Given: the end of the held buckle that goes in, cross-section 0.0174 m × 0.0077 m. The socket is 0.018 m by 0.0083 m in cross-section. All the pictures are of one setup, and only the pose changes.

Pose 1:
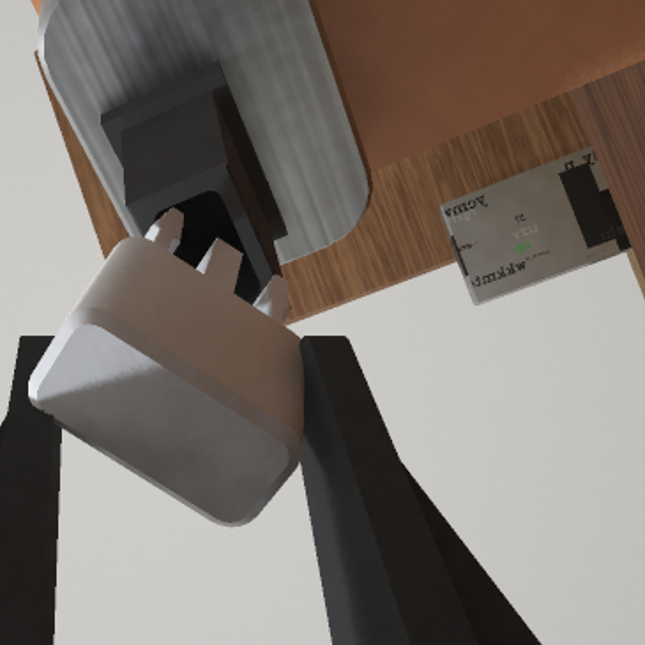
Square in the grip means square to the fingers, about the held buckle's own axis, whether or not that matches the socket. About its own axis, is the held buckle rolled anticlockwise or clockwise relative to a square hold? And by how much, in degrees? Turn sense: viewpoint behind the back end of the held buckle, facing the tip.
Clockwise, 31 deg
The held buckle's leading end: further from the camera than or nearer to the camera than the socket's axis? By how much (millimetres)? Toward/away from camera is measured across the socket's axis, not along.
Nearer, 2.4 mm
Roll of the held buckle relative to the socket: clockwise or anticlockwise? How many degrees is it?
Anticlockwise, 35 deg
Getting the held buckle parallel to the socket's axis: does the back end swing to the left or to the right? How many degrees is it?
Right, 8 deg
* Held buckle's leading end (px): (211, 271)
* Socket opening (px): (212, 261)

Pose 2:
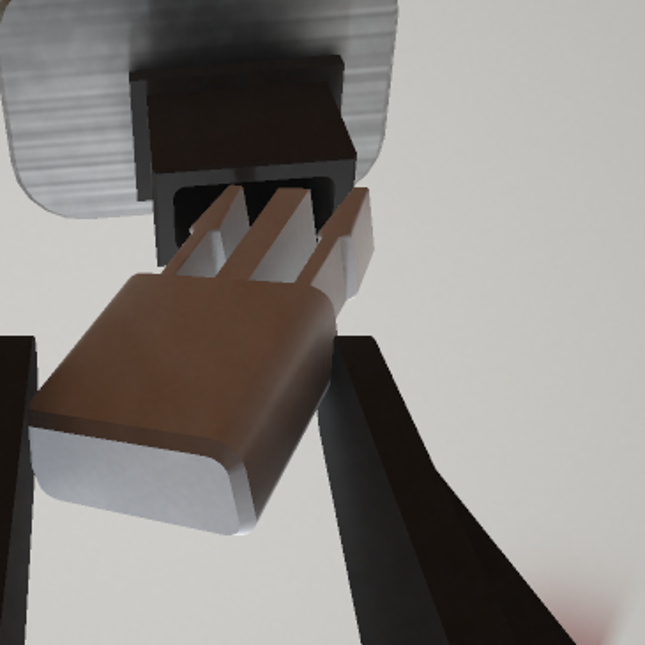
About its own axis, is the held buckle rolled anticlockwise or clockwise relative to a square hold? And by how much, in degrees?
Anticlockwise, 16 deg
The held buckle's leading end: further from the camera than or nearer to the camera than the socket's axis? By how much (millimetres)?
Nearer, 1.1 mm
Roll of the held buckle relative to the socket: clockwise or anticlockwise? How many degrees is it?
Anticlockwise, 10 deg
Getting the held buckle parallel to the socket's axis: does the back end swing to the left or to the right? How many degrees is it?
Right, 28 deg
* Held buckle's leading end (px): (300, 218)
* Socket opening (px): (253, 214)

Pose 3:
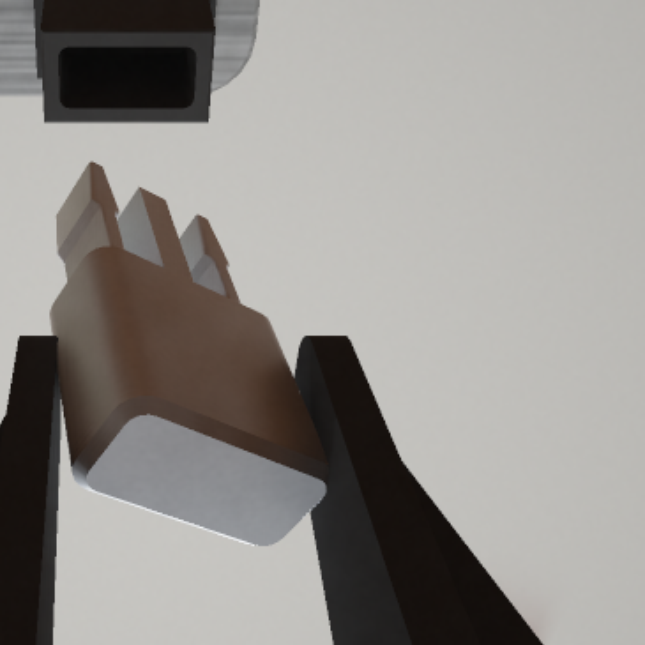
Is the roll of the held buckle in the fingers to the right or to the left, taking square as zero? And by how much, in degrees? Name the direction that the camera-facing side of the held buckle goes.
Right, 31 deg
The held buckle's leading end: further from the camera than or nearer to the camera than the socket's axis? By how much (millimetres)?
Further, 3.3 mm
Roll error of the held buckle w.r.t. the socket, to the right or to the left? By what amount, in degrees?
Right, 31 deg
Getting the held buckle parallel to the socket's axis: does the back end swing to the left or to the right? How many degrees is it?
Left, 7 deg
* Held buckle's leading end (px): (133, 218)
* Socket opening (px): (127, 78)

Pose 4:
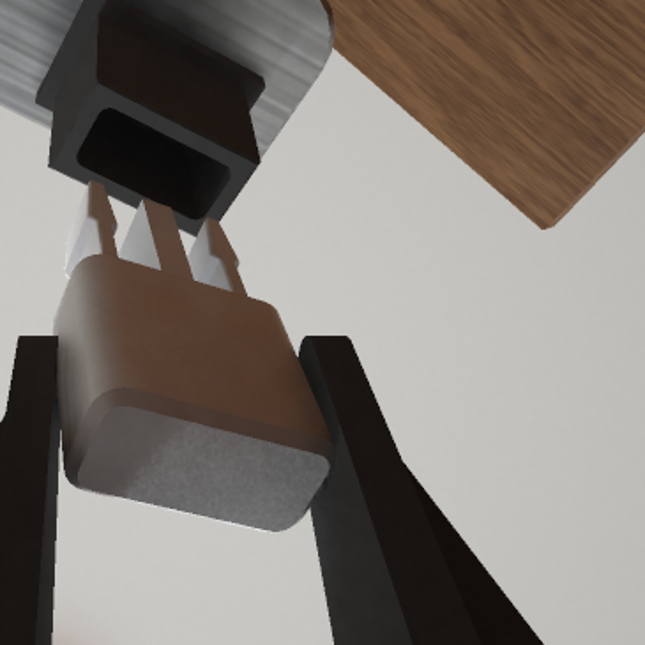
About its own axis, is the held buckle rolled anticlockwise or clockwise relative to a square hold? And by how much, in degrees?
Clockwise, 21 deg
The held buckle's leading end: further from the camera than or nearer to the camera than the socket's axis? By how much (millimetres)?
Further, 1.3 mm
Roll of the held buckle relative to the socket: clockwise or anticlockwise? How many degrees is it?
Anticlockwise, 7 deg
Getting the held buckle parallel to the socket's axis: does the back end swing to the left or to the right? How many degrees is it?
Left, 6 deg
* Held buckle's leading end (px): (143, 231)
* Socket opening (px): (154, 166)

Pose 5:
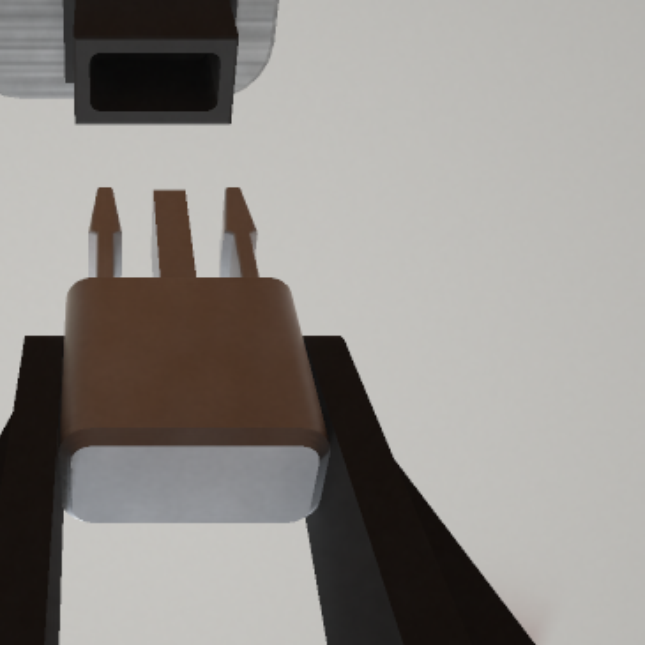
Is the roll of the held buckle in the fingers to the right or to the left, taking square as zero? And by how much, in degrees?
0 deg
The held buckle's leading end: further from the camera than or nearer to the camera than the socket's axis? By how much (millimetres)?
0.0 mm
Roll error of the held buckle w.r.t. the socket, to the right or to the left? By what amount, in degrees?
0 deg
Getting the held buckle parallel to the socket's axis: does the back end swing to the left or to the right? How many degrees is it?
0 deg
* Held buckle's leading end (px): (167, 218)
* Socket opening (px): (154, 82)

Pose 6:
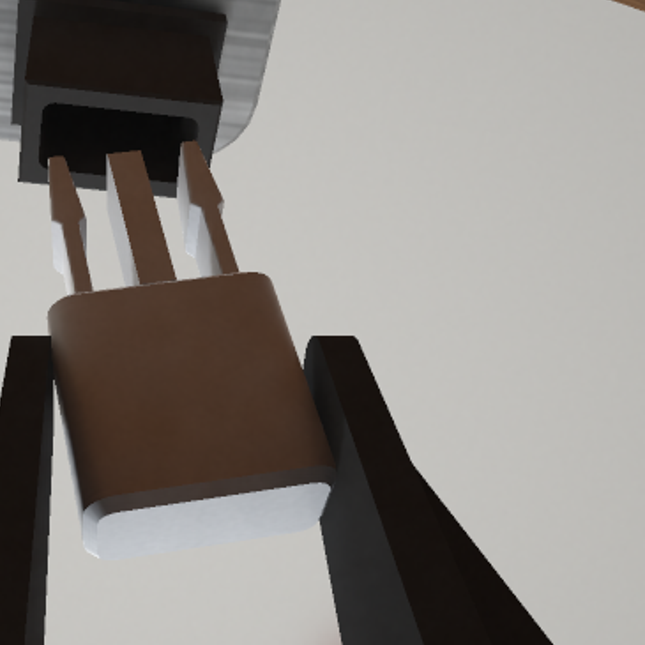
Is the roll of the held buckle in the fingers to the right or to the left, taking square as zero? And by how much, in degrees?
0 deg
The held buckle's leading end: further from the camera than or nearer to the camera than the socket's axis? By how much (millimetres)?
Nearer, 1.7 mm
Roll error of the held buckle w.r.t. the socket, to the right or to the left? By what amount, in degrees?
Left, 8 deg
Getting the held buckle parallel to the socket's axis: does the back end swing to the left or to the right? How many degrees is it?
Left, 9 deg
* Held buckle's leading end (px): (122, 177)
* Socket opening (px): (117, 144)

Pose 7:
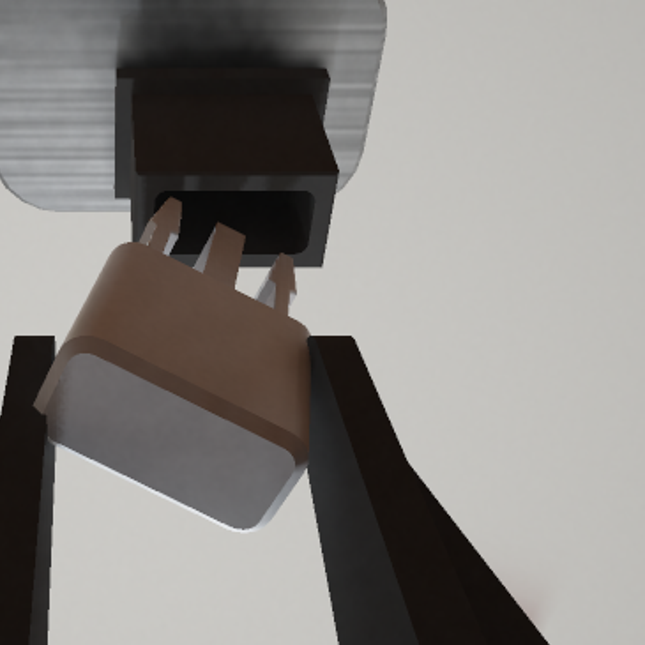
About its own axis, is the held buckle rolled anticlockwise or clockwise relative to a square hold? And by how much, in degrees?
Clockwise, 24 deg
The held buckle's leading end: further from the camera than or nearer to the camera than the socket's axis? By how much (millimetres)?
Further, 2.2 mm
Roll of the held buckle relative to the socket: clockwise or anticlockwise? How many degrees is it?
Clockwise, 23 deg
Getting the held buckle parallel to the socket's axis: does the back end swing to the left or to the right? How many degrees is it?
Right, 8 deg
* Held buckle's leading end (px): (216, 256)
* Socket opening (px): (232, 223)
